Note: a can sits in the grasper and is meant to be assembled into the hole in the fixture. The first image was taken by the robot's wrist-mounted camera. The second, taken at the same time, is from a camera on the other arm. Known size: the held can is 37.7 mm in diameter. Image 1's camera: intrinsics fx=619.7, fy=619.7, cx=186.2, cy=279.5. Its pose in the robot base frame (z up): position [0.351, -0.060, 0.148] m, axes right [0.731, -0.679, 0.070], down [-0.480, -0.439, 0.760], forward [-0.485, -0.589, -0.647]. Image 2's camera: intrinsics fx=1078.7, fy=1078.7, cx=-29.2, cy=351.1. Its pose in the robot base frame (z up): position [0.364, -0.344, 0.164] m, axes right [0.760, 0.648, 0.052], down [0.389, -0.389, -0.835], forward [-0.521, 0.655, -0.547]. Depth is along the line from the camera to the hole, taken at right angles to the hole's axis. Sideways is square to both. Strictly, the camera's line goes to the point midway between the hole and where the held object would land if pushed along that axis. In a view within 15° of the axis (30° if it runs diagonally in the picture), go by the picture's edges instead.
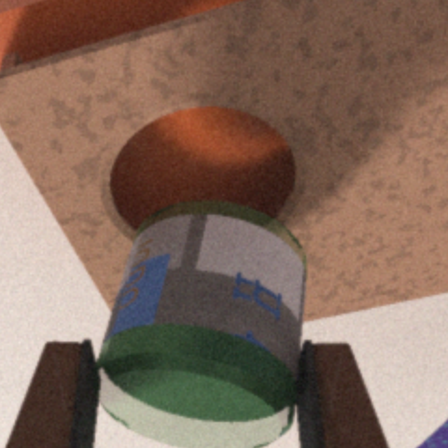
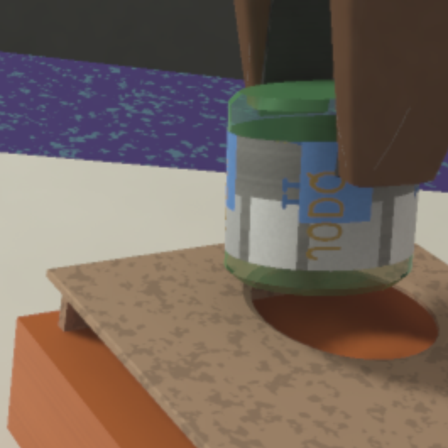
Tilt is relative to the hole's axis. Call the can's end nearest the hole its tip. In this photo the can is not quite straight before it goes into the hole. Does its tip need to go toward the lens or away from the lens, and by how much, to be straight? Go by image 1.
Away from the lens, 2°

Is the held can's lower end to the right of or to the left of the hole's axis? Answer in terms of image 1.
right

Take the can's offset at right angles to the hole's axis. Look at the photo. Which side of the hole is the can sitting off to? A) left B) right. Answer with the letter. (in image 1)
B

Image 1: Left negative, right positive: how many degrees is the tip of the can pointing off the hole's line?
15°

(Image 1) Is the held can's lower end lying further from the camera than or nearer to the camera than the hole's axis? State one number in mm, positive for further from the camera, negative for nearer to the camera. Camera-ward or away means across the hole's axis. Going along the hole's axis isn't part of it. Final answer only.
10.5
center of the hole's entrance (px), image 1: [203, 189]
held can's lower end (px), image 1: [220, 254]
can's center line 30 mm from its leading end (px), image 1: [196, 376]
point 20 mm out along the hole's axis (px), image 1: [212, 258]
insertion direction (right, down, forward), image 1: [-0.07, -0.76, 0.65]
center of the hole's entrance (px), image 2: [344, 304]
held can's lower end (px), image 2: [315, 273]
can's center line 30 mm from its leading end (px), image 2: [323, 129]
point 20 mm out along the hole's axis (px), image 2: [367, 222]
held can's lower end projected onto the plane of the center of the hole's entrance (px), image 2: [305, 312]
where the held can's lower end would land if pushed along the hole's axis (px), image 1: [215, 223]
